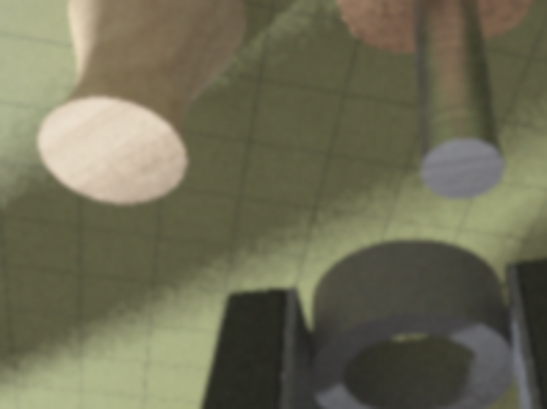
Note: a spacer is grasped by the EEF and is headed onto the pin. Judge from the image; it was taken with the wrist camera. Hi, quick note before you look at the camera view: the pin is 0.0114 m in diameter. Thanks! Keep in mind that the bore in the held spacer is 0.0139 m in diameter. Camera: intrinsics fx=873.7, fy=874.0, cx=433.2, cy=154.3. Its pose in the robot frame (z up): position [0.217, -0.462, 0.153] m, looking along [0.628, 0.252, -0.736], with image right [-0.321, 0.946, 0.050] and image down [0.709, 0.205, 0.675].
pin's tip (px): (462, 170)
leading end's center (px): (408, 300)
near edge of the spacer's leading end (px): (400, 236)
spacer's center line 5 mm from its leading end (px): (410, 339)
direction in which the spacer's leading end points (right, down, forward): [-0.07, -0.68, 0.73]
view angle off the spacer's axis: 52.2 deg
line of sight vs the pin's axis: 43.8 deg
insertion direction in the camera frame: [-0.05, -0.67, 0.74]
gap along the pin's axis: 28 mm
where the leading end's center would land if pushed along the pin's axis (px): (402, 128)
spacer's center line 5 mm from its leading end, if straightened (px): (409, 339)

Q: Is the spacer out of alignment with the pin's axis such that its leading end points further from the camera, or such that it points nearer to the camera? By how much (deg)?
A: 0.3 deg nearer

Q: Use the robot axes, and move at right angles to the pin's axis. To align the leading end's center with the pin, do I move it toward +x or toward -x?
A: +x

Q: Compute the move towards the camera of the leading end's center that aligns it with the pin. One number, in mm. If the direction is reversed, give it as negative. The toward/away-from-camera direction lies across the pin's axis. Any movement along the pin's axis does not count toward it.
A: -8

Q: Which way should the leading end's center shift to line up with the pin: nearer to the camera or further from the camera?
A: further

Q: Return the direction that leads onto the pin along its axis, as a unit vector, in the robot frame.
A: [0.00, 0.00, -1.00]

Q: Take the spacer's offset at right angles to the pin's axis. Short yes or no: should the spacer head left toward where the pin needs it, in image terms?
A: No

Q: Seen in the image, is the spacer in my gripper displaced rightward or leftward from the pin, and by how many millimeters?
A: Leftward, 8 mm

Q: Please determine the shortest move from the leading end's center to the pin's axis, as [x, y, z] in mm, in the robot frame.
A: [4.9, 10.2, 0.0]
